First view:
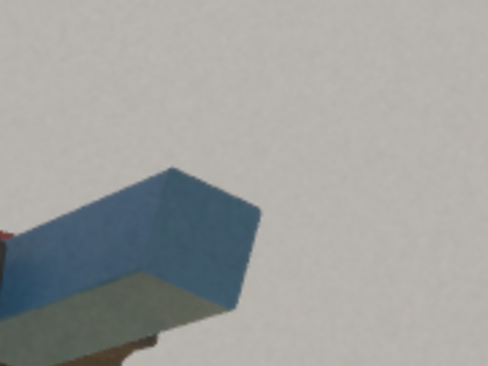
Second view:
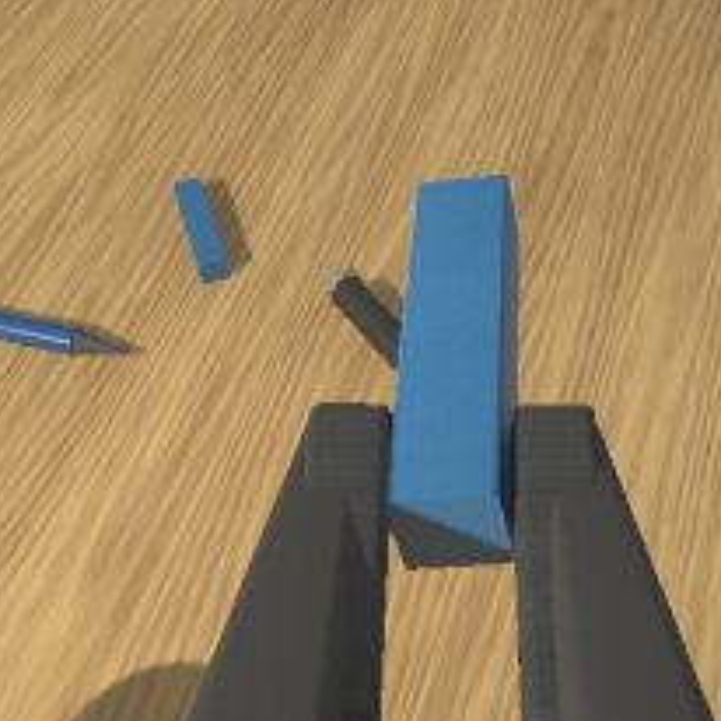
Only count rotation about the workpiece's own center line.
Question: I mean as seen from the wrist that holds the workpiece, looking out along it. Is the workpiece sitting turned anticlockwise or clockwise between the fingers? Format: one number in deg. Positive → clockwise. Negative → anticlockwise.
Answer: -10.5
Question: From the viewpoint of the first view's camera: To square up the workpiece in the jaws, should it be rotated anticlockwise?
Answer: Yes
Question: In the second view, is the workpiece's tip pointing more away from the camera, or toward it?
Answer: Away
